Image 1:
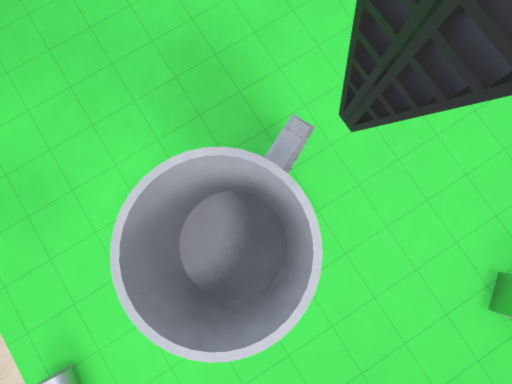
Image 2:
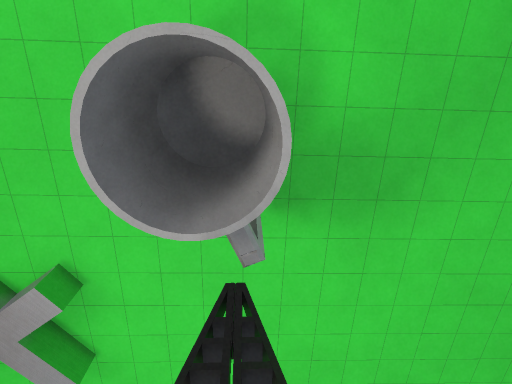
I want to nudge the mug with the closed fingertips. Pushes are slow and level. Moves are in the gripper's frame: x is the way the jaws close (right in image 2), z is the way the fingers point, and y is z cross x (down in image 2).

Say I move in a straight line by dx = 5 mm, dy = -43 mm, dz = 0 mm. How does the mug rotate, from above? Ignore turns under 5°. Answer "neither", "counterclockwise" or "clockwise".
counterclockwise
